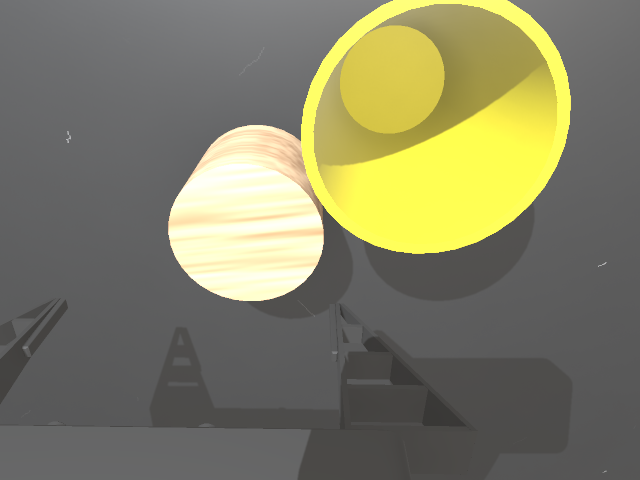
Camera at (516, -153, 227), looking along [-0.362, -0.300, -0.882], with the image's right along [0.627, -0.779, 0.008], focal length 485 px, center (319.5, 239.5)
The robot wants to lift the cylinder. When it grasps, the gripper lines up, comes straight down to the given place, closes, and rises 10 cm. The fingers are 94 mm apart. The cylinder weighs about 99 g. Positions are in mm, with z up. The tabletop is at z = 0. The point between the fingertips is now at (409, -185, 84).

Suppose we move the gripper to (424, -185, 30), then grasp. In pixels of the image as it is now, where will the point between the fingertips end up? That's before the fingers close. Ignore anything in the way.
(242, 213)

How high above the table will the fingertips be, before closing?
30 mm

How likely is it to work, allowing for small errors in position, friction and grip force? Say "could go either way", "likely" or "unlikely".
likely

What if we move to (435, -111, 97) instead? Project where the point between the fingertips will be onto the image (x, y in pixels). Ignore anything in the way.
(9, 132)

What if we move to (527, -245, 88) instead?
(577, 163)

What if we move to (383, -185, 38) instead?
(190, 283)

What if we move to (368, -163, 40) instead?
(132, 282)
